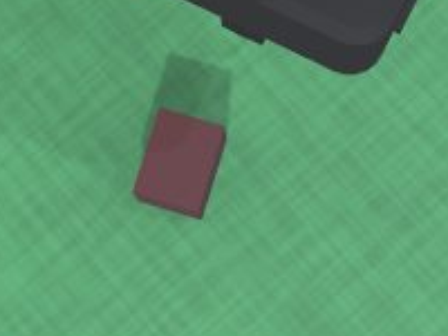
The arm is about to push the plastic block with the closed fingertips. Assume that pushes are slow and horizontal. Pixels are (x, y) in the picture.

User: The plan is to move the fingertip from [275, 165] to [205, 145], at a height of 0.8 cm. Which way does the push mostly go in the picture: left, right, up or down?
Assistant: left

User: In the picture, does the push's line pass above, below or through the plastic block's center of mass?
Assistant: Above it

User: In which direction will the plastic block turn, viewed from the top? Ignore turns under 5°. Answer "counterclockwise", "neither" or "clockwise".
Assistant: counterclockwise
